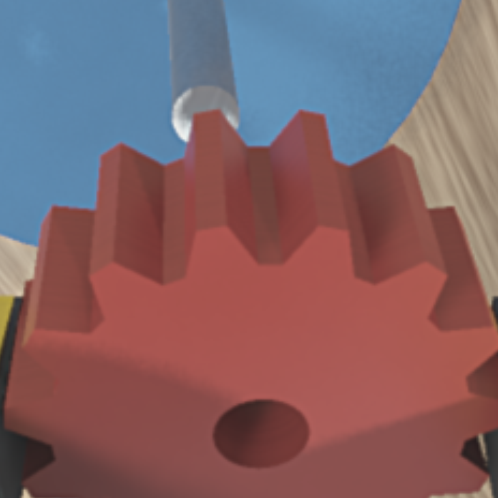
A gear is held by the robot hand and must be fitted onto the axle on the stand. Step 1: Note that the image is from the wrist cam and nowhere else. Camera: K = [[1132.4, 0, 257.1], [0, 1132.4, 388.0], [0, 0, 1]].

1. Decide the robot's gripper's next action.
Swing the gear's back end 2 degrees to the near side, pivoting on its leading end. Shift the gear 3.1 mm left and 2.4 mm to the near side. Then guide it straight on.

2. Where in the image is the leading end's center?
(251, 308)

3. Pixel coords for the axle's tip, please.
(206, 117)

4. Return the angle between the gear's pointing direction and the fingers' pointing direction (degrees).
8

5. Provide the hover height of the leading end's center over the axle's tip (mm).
44.5

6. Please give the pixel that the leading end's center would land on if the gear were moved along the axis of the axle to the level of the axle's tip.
(229, 130)

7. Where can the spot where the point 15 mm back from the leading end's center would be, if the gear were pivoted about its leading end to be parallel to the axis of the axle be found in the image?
(261, 391)
